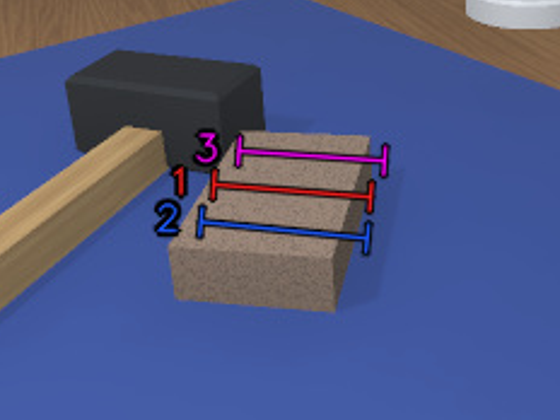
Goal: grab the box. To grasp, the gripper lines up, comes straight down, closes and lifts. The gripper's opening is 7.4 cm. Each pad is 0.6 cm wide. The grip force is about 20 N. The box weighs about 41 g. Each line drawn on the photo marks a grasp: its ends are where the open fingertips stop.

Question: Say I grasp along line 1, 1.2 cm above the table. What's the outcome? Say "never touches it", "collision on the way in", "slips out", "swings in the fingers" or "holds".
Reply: holds
